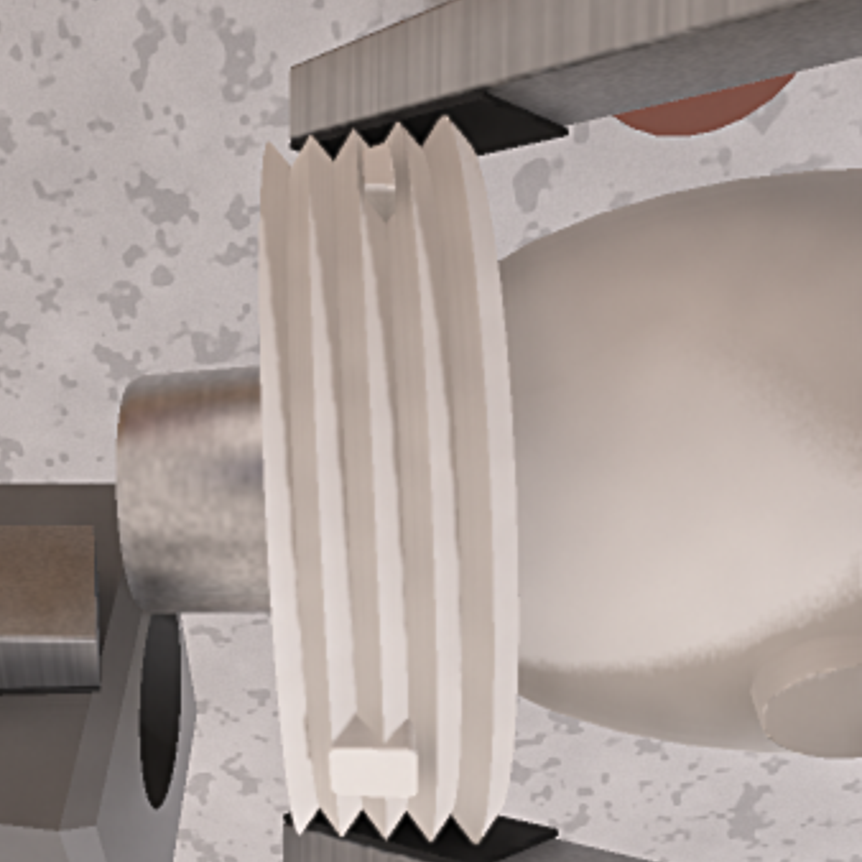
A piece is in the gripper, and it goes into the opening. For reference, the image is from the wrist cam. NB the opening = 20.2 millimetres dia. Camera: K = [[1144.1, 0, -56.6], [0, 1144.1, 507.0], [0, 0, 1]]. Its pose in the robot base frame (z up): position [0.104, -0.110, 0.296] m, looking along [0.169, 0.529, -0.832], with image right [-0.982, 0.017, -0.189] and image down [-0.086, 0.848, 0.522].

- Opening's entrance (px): (162, 699)
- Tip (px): (138, 494)
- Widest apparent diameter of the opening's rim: 217 px
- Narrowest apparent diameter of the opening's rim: 41 px
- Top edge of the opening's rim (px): (165, 592)
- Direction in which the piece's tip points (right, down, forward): [-0.94, 0.04, 0.34]
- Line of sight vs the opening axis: 79°
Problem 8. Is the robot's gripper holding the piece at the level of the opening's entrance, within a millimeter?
Yes
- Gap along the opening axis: 0.7 mm
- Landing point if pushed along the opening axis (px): (129, 494)
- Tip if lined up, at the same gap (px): (170, 699)
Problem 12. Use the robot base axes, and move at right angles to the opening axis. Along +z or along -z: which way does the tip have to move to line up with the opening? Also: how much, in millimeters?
2.5 mm -z
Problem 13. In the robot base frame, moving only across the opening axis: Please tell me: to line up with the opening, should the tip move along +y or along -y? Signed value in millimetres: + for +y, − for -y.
+23.5
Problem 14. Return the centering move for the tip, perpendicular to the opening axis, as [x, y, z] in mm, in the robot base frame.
[-4.5, 23.5, -2.5]
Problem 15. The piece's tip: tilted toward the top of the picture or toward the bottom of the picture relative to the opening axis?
Down
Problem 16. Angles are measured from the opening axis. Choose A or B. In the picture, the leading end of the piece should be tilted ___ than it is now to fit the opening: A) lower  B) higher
B
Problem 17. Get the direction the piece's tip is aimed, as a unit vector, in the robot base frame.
[0.98, 0.20, -0.08]
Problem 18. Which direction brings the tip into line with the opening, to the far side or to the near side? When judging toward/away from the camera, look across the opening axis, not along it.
Far side
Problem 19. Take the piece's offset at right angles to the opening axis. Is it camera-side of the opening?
Yes.
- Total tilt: 4°
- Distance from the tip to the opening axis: 24.1 mm
